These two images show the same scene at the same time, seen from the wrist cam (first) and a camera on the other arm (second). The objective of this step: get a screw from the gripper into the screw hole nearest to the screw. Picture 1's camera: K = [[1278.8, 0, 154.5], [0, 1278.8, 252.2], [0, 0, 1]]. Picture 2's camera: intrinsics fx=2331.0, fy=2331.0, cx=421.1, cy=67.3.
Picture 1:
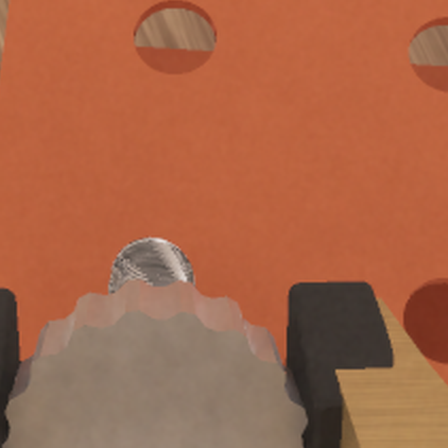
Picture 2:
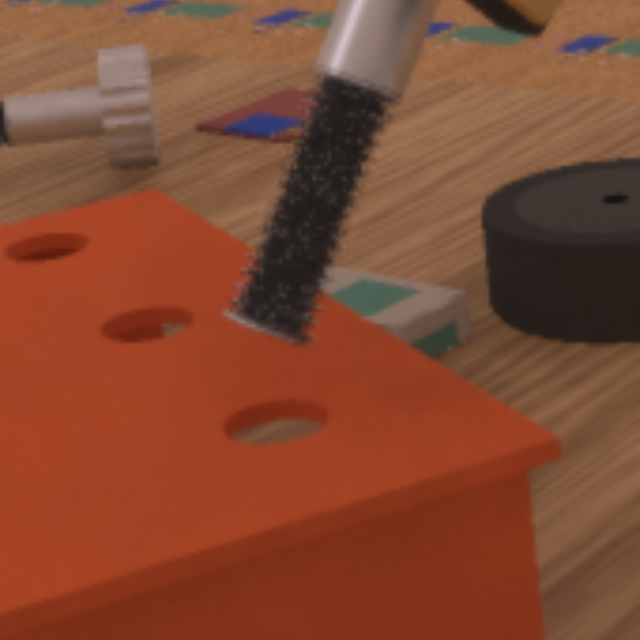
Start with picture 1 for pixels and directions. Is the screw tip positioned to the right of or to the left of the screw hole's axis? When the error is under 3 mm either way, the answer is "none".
none
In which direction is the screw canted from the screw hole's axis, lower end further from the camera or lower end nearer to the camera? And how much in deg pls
further, 32°
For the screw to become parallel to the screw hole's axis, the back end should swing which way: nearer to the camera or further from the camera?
further
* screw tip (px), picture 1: (151, 276)
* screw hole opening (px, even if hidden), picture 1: (153, 299)
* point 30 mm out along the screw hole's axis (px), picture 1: (149, 234)
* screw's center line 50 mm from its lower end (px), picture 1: (154, 399)
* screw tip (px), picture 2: (266, 332)
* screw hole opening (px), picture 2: (276, 421)
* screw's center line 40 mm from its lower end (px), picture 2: (379, 28)
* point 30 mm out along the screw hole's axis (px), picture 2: (247, 192)
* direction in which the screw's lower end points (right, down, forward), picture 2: [-0.35, 0.94, -0.06]
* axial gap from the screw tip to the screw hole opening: 12 mm
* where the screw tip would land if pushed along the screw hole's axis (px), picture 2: (277, 421)
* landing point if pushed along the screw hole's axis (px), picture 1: (153, 299)
